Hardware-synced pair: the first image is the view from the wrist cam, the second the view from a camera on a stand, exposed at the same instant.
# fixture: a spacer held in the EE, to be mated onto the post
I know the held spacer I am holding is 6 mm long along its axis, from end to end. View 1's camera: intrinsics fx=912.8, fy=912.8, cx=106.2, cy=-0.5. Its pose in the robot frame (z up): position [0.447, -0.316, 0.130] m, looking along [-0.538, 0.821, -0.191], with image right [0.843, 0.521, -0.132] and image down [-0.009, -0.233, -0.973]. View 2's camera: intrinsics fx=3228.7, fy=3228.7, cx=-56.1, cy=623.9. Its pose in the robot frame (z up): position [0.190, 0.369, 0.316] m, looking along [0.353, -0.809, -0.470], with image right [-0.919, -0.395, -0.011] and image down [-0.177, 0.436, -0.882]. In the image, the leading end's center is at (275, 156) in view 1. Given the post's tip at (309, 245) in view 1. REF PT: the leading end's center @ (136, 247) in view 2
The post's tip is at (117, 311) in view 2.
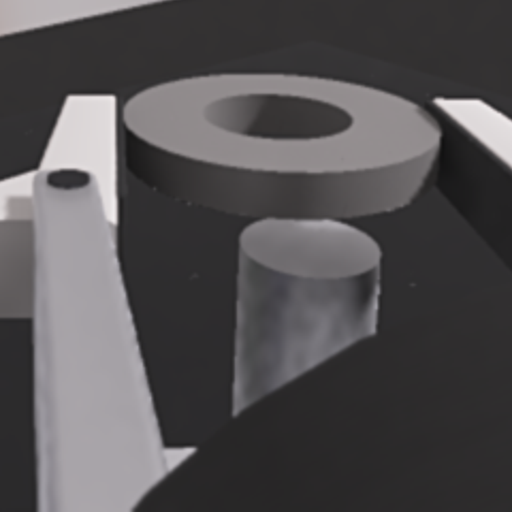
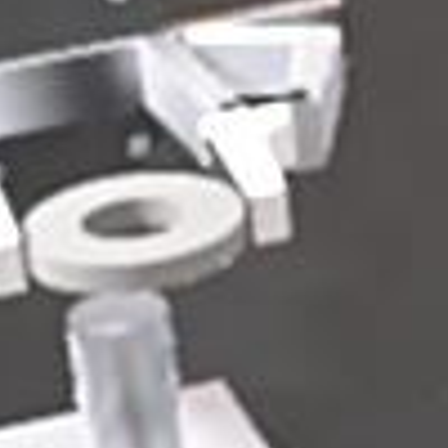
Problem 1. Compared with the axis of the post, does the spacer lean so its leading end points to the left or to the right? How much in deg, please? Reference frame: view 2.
0°
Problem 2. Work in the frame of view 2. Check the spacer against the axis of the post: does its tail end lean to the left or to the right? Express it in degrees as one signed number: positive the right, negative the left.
0
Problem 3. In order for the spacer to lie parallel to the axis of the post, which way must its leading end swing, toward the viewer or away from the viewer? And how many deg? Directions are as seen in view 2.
0°
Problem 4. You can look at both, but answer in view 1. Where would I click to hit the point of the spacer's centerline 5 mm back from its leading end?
(276, 123)
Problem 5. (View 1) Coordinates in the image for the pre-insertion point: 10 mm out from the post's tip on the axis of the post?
(312, 180)
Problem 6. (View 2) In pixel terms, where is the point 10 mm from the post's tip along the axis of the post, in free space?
(110, 266)
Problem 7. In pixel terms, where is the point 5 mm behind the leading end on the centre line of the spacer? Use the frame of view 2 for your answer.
(133, 224)
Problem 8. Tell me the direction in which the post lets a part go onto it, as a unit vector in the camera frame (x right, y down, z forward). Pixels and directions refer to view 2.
[0.15, 0.86, 0.49]
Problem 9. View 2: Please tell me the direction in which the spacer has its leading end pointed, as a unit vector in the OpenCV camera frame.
[0.14, 0.86, 0.49]
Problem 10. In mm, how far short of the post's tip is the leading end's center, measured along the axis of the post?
13.3 mm
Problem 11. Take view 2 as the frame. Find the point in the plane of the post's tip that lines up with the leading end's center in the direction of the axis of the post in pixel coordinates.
(144, 308)
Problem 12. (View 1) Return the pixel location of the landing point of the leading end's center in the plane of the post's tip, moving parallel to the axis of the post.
(271, 242)
